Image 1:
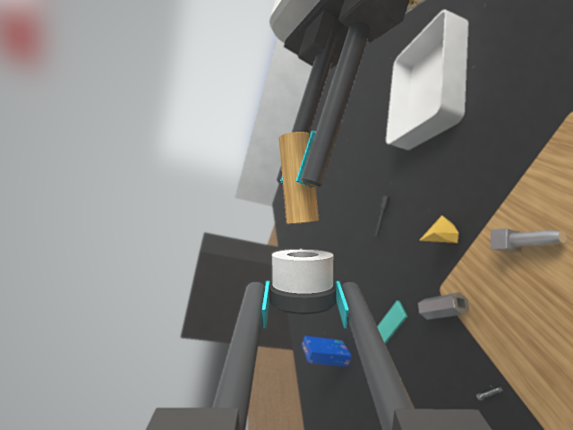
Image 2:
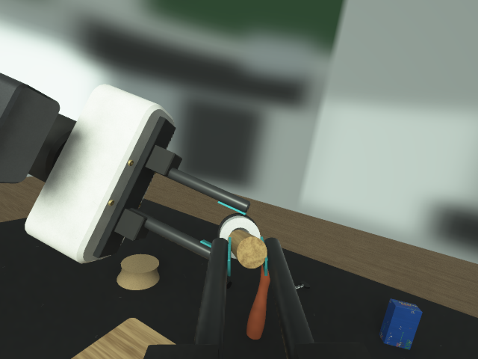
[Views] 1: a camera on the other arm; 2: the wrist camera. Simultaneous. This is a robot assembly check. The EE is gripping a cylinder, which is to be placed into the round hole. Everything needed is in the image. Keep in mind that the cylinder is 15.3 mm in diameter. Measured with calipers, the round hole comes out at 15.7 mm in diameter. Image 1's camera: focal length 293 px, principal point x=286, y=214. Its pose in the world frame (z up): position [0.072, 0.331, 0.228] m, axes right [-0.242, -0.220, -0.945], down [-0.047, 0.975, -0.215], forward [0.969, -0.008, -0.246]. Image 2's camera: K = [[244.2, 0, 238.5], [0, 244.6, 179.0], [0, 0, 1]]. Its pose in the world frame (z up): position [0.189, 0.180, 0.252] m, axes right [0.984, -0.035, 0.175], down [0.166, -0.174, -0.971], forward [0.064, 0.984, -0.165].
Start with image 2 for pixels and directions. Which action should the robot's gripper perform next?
Swing the cylinder's back end 4° to the left and 4° toward the bottom of the picture, pivoting on its tip. Shift the cylinder 2.3 mm to the right and 1.1 mm toward the bottom of the picture. Then push it straight in.
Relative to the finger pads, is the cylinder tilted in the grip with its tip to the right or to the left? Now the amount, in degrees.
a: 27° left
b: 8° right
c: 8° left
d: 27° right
c
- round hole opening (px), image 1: x=302, y=254
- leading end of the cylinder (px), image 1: x=302, y=221
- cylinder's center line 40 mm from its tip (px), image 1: x=294, y=138
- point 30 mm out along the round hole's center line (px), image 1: x=302, y=193
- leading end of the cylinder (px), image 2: x=238, y=241
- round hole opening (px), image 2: x=240, y=238
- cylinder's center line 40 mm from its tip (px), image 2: x=251, y=252
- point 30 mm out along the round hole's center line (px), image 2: x=244, y=247
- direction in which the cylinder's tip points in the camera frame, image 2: [-0.16, 0.12, 0.98]
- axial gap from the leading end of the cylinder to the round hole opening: 16.2 mm
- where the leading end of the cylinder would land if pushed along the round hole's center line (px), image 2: x=237, y=237
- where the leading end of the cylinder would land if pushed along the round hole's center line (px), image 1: x=302, y=255
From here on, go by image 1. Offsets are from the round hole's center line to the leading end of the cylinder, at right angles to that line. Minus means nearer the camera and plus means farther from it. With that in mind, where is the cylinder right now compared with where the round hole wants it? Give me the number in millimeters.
-2.5 mm
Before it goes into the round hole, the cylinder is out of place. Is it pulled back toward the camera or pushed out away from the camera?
Pulled back
